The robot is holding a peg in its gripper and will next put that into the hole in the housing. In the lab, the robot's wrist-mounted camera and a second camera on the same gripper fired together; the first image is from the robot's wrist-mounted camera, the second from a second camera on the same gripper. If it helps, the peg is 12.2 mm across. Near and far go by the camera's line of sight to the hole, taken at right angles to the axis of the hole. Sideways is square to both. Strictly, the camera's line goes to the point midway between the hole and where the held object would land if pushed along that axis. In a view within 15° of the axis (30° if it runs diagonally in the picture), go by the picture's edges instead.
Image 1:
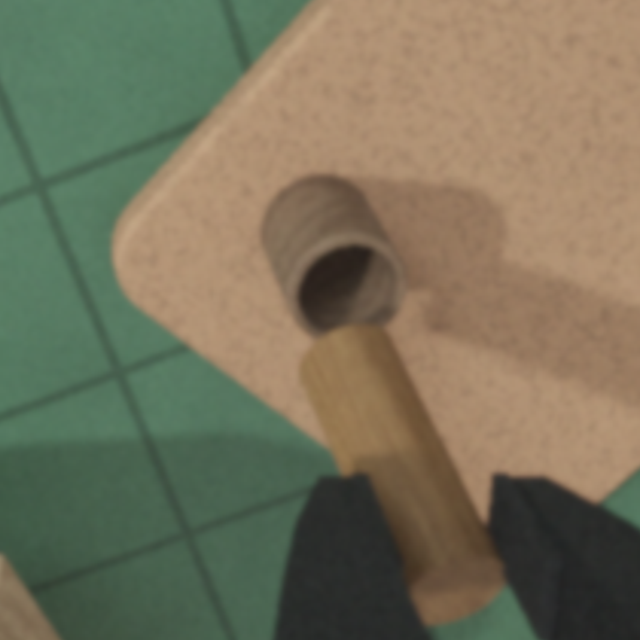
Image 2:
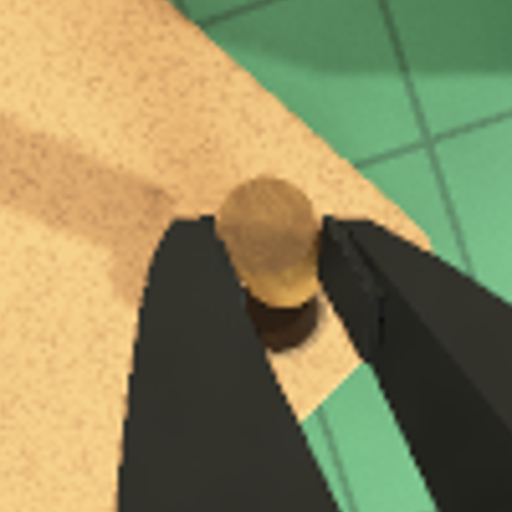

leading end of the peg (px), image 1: (346, 360)
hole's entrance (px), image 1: (348, 291)
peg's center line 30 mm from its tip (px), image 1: (435, 551)
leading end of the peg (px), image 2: (283, 265)
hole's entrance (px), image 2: (277, 311)
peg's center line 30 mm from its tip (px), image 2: (269, 233)
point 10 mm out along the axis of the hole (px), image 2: (283, 326)
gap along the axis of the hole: 3.4 mm
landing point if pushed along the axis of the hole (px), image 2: (281, 262)
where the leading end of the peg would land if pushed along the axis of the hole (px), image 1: (340, 346)
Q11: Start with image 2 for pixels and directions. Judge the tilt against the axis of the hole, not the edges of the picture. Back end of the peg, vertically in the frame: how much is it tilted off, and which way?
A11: 17°, up
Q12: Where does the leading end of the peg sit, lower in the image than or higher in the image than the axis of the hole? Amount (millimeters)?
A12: higher, 7.6 mm
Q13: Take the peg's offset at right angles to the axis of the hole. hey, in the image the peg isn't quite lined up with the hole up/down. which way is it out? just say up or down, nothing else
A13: up
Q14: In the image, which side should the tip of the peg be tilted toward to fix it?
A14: Left
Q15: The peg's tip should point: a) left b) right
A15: a
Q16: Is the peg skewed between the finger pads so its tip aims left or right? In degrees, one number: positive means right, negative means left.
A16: 15
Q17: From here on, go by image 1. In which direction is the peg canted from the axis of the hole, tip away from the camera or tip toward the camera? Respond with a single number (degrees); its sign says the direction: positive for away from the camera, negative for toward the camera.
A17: -20
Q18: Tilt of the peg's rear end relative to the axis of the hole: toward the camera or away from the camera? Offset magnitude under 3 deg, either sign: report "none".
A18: away
